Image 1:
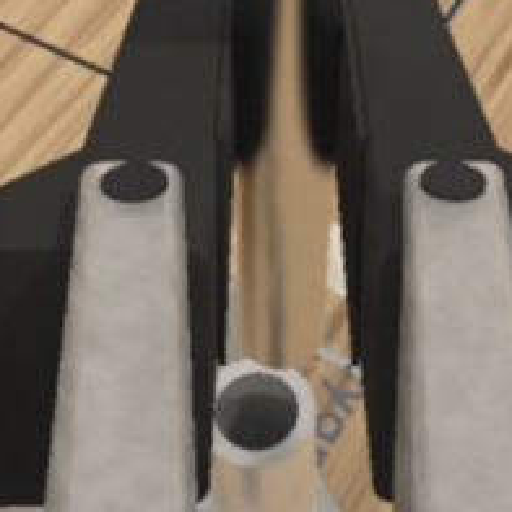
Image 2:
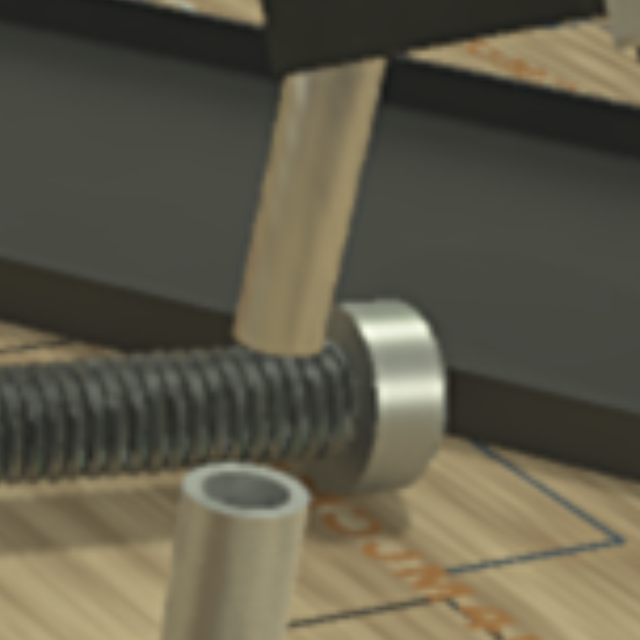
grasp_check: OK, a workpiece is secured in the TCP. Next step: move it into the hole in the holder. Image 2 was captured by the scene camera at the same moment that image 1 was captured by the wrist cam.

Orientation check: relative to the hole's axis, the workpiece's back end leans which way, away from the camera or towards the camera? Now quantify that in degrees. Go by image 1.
Towards, 2 degrees
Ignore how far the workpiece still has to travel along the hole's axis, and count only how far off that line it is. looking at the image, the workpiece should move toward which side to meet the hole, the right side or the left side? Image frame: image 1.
the left side
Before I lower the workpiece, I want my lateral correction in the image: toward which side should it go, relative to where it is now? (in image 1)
The left.
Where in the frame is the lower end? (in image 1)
(281, 330)
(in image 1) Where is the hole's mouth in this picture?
(256, 410)
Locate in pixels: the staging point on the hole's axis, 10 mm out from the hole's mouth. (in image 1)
(253, 368)
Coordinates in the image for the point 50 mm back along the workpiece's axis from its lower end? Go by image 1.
(287, 57)
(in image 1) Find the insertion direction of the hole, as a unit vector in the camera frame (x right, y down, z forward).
[0.00, 0.75, 0.66]
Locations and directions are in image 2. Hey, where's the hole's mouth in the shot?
(245, 490)
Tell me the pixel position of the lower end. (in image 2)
(277, 339)
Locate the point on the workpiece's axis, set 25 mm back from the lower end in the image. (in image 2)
(323, 125)
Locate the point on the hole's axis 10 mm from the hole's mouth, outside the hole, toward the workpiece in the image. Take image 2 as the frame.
(258, 410)
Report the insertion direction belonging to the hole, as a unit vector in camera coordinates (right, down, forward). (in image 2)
[-0.06, 0.84, 0.54]
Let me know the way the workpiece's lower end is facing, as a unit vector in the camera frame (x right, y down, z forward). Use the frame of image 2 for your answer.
[-0.11, 0.84, 0.53]
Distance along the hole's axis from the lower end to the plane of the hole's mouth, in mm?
17 mm
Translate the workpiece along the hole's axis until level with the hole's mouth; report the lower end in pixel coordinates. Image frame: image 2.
(254, 479)
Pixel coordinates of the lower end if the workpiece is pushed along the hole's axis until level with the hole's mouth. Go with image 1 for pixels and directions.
(284, 406)
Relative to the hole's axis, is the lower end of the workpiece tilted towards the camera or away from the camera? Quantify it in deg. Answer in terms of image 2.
Towards, 1 degree
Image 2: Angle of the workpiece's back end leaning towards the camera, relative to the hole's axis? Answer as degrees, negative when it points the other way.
-1
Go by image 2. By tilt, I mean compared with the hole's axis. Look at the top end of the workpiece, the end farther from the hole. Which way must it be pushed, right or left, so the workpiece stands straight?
Left
